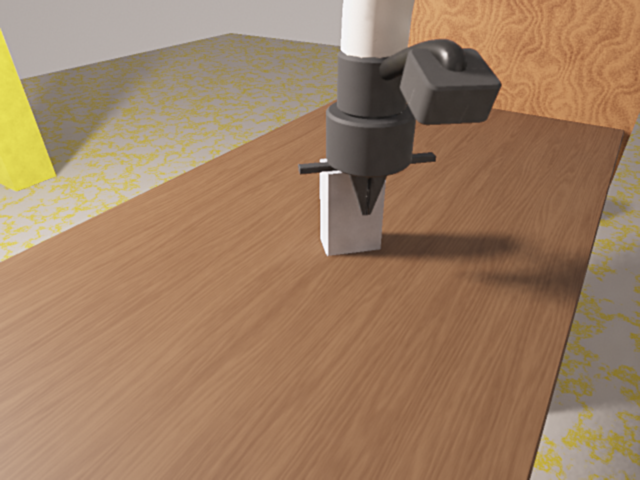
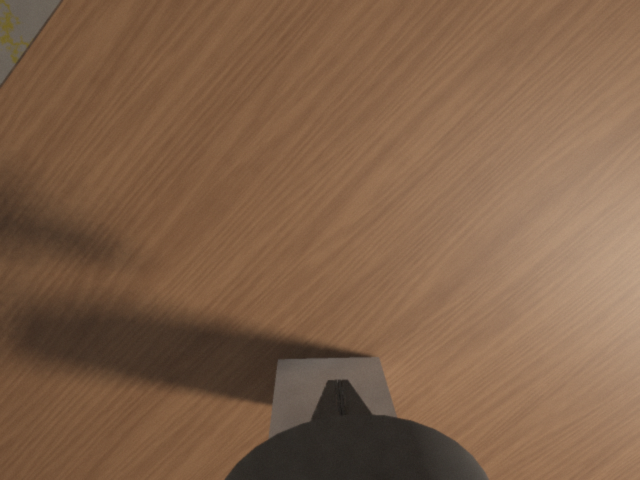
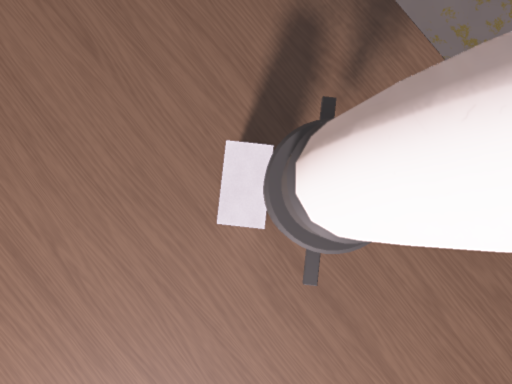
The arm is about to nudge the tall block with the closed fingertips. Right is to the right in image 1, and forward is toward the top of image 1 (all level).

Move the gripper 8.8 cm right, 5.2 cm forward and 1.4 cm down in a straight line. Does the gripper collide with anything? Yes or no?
No
